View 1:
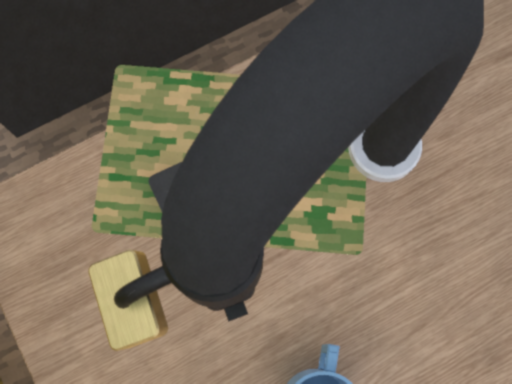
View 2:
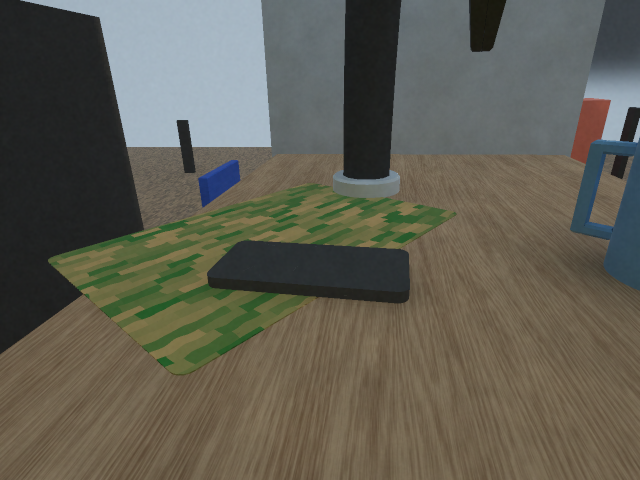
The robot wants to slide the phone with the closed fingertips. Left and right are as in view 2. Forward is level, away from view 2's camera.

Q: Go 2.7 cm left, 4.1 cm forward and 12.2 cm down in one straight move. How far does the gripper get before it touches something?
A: All the way
